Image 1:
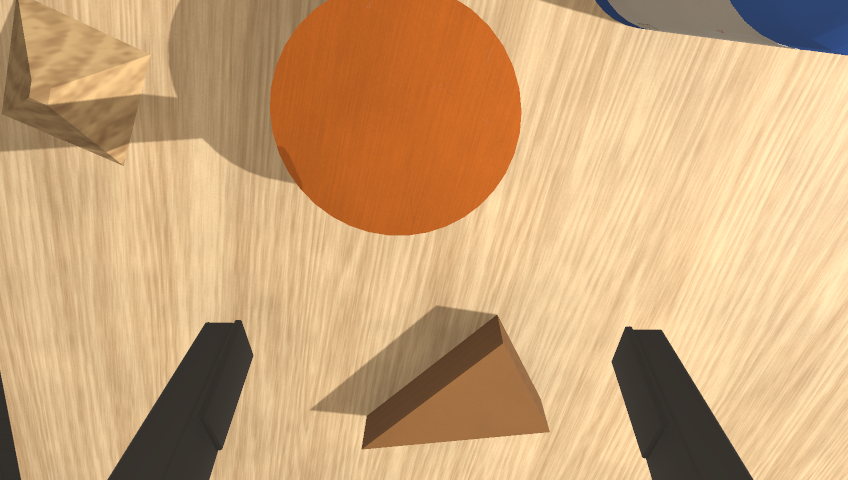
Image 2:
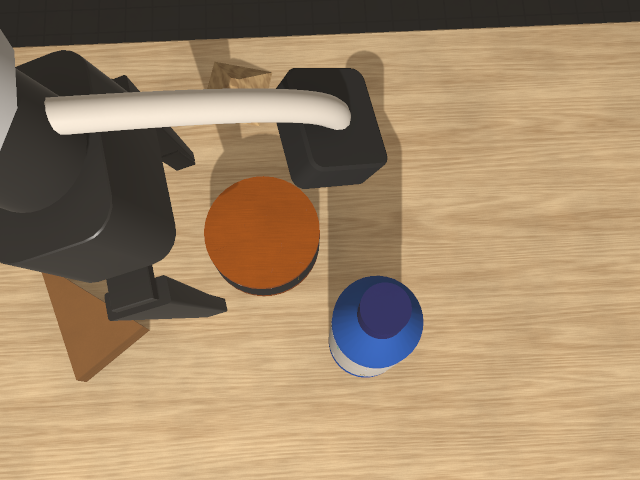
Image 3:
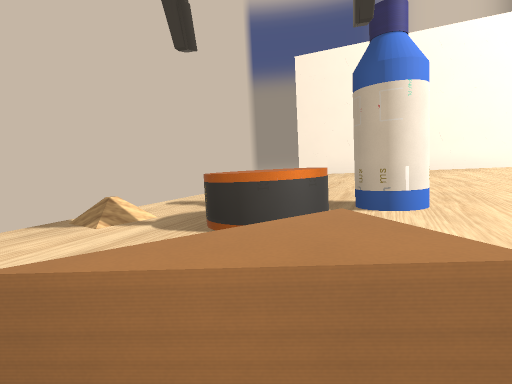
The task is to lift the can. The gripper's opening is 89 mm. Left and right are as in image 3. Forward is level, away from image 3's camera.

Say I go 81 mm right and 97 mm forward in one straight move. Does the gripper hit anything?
Yes.
